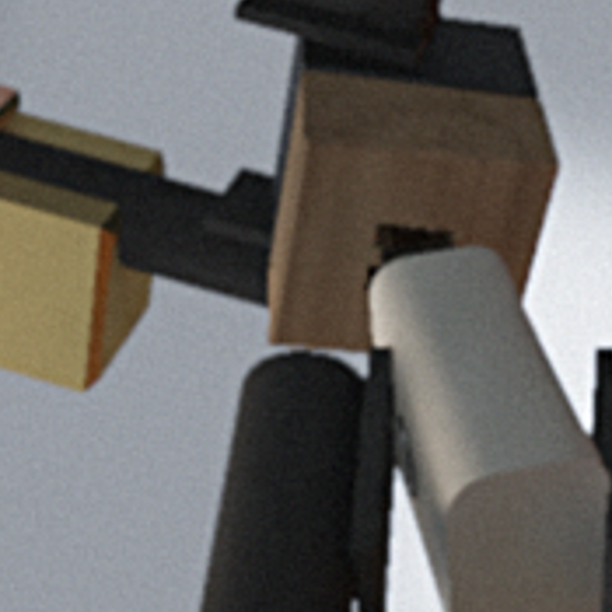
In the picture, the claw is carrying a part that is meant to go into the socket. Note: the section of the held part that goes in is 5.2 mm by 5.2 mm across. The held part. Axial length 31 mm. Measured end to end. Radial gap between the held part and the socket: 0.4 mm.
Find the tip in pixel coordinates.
(413, 268)
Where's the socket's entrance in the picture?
(411, 260)
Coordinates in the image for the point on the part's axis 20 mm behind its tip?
(482, 444)
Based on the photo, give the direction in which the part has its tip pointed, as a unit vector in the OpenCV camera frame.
[-0.23, -0.44, 0.87]
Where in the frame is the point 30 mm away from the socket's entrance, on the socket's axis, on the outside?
(447, 572)
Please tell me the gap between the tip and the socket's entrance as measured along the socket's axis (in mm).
0.6
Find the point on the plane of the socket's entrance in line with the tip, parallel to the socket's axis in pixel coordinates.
(413, 264)
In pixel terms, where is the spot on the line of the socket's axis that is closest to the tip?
(411, 265)
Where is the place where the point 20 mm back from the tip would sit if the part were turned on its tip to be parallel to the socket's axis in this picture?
(436, 459)
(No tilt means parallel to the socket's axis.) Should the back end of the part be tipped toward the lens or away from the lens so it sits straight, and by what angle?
Away from the lens, 2°
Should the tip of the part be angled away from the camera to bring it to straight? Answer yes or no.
no
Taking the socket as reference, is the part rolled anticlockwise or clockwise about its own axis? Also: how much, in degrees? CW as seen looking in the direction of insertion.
13° anticlockwise
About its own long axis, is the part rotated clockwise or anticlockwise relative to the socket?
Anticlockwise
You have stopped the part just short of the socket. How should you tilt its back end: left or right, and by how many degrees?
Left, 9°
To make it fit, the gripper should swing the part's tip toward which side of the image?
Right
